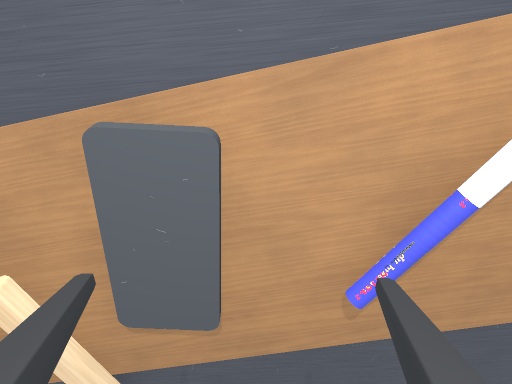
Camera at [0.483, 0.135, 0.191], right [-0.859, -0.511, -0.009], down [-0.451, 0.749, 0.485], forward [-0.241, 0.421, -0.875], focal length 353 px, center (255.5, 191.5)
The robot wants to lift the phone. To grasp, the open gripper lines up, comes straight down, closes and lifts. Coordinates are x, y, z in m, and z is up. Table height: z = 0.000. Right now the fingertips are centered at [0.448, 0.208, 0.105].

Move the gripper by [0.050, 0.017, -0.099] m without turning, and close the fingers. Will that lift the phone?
Yes.

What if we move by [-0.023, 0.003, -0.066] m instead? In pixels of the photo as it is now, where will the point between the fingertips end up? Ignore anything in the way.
[279, 210]

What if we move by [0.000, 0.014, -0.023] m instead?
[221, 263]

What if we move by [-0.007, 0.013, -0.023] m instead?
[237, 269]

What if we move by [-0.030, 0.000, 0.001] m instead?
[311, 317]

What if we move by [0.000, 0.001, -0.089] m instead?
[244, 166]

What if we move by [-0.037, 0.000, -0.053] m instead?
[310, 233]

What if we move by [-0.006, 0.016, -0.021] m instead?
[231, 275]
